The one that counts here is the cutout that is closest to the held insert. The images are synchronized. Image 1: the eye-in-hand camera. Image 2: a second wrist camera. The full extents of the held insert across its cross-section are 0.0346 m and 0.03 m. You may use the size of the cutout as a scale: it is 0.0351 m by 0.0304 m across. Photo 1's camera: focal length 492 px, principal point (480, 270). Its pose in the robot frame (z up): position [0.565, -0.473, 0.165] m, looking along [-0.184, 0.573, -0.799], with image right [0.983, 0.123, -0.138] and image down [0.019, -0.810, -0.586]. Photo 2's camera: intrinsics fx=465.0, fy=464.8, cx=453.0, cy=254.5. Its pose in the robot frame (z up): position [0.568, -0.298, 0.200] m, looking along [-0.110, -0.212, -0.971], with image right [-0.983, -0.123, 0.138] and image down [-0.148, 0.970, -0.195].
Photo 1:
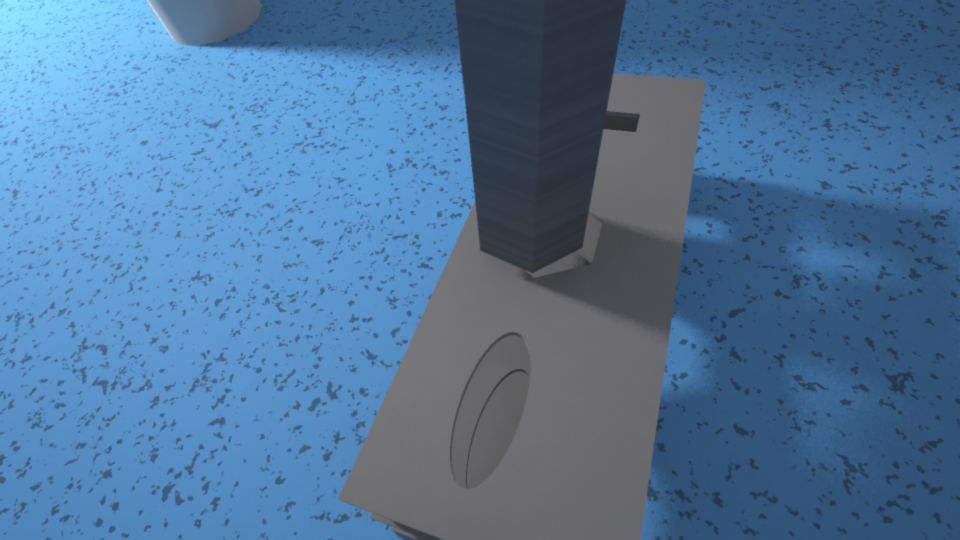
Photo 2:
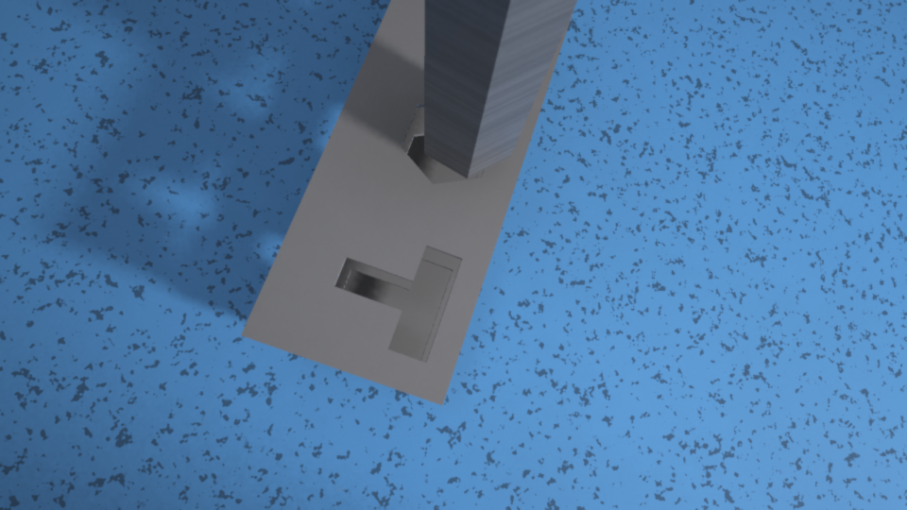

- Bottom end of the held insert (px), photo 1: (529, 226)
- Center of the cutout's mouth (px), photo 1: (548, 233)
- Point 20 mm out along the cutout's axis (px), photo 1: (547, 187)
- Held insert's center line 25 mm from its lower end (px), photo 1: (531, 165)
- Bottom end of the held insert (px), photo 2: (467, 132)
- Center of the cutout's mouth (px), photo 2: (449, 141)
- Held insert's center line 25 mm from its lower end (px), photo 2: (475, 92)
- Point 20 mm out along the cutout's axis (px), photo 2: (457, 114)
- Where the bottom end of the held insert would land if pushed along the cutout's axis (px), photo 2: (465, 139)
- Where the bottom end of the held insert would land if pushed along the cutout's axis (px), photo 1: (530, 237)
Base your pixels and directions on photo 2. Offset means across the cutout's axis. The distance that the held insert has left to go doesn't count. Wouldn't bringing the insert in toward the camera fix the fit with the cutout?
Yes
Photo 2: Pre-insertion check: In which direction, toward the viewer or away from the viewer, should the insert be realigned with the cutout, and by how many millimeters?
Toward the viewer, 2.9 mm
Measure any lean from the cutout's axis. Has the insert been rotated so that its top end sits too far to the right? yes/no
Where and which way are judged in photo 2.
no
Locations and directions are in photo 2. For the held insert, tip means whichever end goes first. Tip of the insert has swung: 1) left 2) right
2
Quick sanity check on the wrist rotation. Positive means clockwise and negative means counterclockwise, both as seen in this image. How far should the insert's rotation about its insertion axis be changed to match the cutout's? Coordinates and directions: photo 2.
18°
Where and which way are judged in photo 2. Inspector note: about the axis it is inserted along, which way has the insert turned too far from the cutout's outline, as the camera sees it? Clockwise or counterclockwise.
counterclockwise
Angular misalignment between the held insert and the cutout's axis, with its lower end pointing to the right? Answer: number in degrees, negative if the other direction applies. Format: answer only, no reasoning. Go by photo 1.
-4
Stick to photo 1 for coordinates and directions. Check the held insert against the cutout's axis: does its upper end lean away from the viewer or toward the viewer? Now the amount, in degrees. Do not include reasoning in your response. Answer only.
1° toward
